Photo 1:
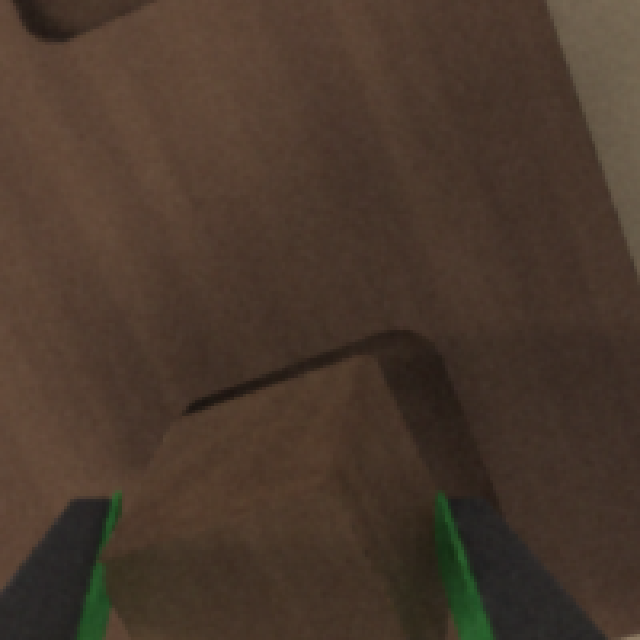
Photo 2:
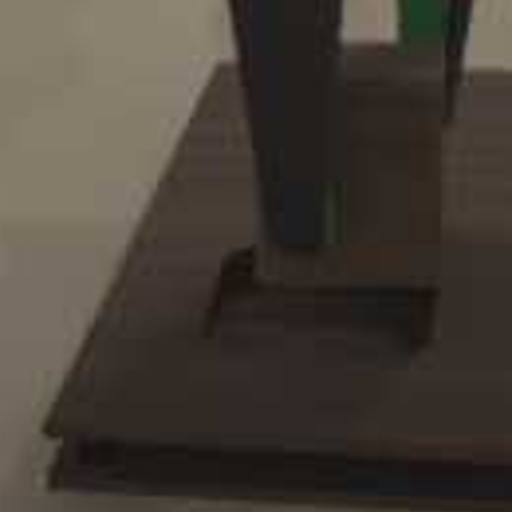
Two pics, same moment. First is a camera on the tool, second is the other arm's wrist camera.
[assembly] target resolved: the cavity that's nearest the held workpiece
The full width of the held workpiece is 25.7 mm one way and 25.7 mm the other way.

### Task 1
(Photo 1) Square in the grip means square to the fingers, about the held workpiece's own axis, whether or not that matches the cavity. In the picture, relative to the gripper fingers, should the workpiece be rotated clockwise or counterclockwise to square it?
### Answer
It should be rotated clockwise.
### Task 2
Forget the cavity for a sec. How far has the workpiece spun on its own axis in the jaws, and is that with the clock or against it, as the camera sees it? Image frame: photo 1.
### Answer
26 degrees against the clock
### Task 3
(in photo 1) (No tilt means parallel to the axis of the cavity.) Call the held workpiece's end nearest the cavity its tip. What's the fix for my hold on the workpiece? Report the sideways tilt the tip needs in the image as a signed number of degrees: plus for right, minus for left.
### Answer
-6°
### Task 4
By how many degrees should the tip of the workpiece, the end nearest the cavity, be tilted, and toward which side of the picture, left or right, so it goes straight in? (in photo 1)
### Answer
6° to the left
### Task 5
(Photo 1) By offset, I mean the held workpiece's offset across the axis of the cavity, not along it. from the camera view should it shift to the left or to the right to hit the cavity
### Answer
to the right
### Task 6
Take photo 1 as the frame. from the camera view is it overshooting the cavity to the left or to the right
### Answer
to the left
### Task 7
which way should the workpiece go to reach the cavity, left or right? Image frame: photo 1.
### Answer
right
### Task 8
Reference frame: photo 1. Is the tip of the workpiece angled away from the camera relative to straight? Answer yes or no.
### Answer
no
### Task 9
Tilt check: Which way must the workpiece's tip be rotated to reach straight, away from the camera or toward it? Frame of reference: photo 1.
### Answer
The tip must be rotated 4° away from the camera.
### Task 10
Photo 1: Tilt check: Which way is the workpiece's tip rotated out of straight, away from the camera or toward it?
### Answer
The tip is rotated 4° toward the camera.
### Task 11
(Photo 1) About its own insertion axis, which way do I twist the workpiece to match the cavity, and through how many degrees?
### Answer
Clockwise, through 2 degrees.
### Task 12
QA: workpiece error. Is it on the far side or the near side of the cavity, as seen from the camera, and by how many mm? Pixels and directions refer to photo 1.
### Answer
Near side, 3.0 mm
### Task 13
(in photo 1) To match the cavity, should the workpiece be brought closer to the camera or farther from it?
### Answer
Farther
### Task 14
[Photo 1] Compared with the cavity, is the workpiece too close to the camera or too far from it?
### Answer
Too close
